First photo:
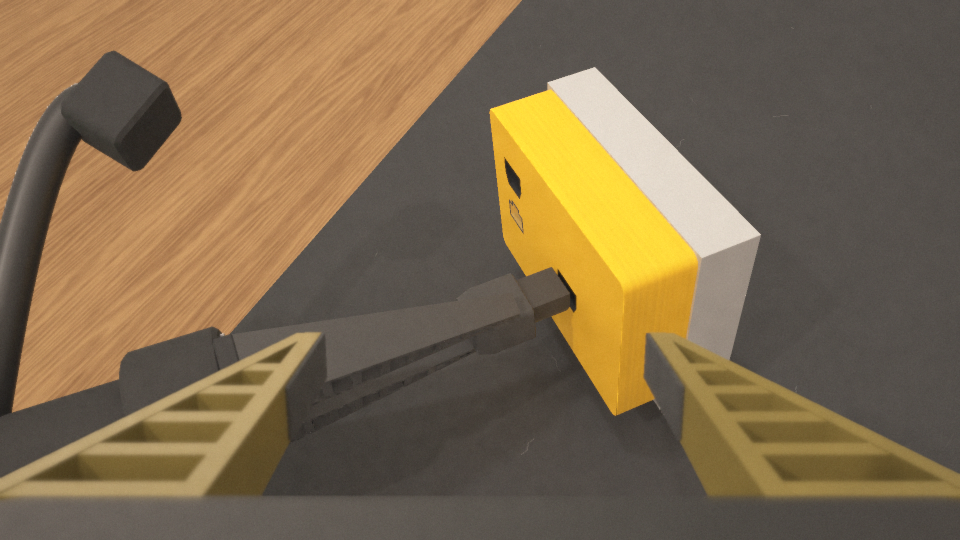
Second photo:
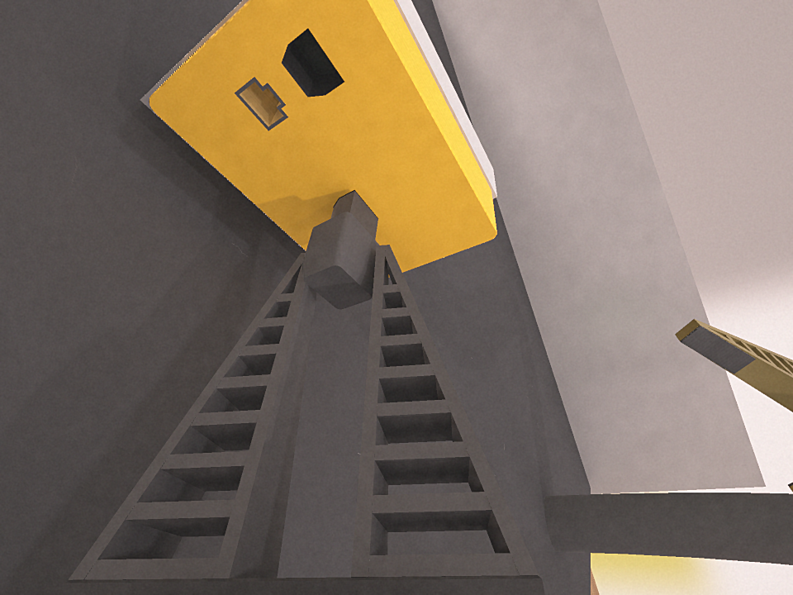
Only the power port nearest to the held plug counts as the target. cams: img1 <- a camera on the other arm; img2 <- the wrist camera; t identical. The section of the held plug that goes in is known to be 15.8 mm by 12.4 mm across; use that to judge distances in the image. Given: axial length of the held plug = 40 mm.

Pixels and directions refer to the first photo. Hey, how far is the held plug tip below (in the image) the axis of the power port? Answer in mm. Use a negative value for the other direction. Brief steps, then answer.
Leading end at [561, 290], power port at [567, 292]
Gap along the axis ≈ 1.9 mm
Pushed straight in, it lands at [565, 288]
Its miss has a component of 4.2 px toward the top of the picture
Scale that way ≈ 2.54 px/mm
Offset = 4.2 / 2.54 = 1.7 mm
Final answer: -1.7
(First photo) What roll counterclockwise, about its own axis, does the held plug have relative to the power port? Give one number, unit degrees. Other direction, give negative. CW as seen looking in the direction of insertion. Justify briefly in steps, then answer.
Across its leading end, its midline runs from [552, 277] to [570, 304]
Matched to the power port, that would run from [552, 277] to [570, 304]
So it's rolled about 0°
Final answer: 0
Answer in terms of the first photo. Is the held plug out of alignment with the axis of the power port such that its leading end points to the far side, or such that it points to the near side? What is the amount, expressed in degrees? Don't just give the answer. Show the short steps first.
Leading end at [561, 290]
10 mm back along its center line: [538, 299]
If it were straight, that would be at [538, 299]
The difference has a component of 0.0 px to the near side
At about 0.62 px/mm, that's 0.0 / 0.62 = 0.0 mm
Its back end leans asin(0.0 / 10) = 0° that way
Final answer: 0°
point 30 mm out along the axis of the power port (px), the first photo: [497, 319]
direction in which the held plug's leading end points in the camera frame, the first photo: [0.92, -0.34, 0.20]
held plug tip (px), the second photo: [354, 211]
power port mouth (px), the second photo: [354, 211]
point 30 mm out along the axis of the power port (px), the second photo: [342, 265]
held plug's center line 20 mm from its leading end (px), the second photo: [347, 246]
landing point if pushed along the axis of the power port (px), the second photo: [355, 207]
